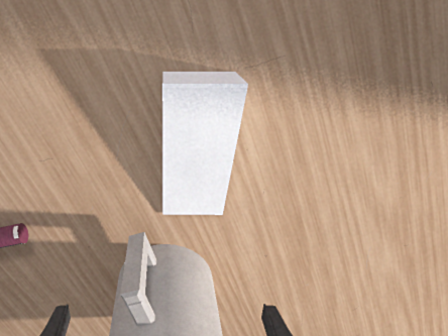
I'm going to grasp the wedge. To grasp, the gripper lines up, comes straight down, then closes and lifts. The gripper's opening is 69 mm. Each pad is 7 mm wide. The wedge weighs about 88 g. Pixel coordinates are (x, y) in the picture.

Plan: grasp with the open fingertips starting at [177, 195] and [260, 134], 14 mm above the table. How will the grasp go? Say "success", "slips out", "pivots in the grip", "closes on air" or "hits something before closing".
slips out
